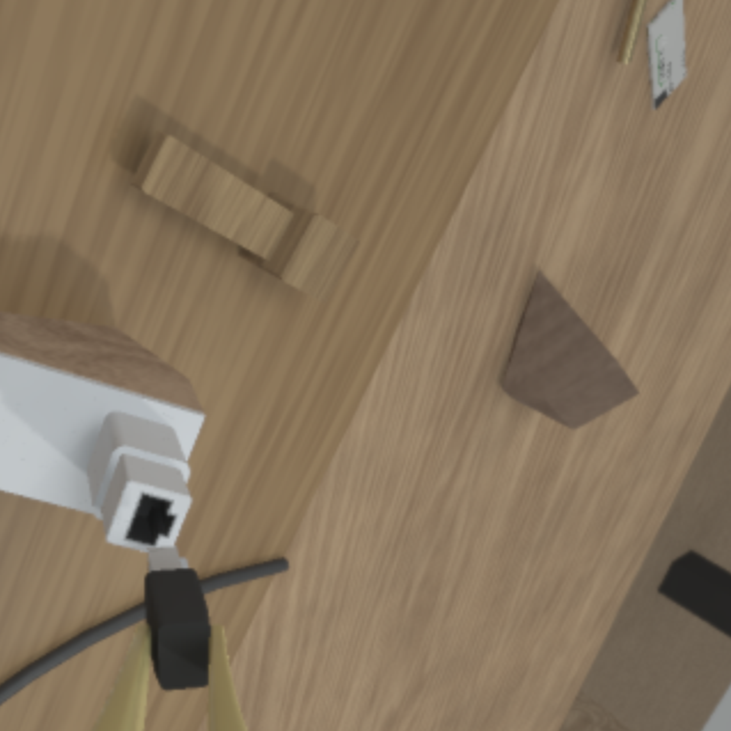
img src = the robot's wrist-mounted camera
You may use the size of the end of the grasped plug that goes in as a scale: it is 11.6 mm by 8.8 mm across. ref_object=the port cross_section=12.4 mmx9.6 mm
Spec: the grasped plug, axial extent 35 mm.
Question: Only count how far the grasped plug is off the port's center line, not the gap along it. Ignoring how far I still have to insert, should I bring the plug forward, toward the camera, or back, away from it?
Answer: I should bring it forward.
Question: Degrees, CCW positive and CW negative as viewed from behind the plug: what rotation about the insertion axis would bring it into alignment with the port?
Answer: -21°
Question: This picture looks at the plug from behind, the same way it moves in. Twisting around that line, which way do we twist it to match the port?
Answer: Clockwise.
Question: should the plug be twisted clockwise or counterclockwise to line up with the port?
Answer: clockwise
